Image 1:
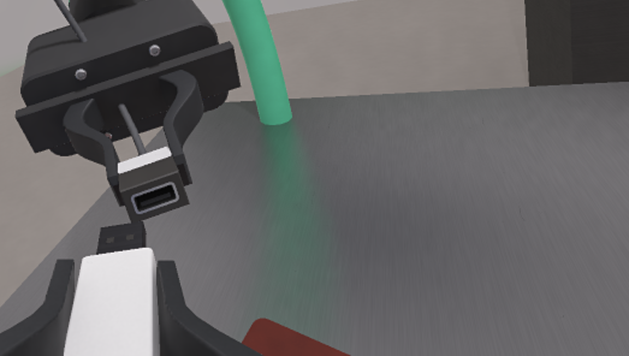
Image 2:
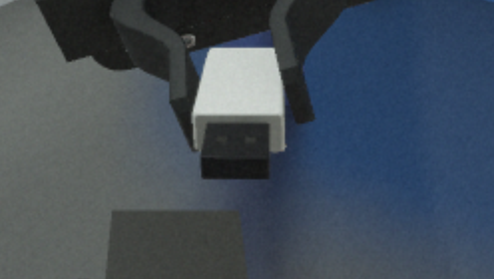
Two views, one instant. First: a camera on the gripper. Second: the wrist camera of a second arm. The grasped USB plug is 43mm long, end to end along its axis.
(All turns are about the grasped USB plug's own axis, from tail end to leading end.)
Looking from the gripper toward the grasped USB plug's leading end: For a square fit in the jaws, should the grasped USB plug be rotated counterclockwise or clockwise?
Clockwise

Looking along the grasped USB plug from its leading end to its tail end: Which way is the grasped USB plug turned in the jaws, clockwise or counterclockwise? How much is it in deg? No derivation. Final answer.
Clockwise, 14 degrees

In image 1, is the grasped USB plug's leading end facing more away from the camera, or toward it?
Away

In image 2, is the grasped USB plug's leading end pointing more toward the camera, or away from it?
Toward
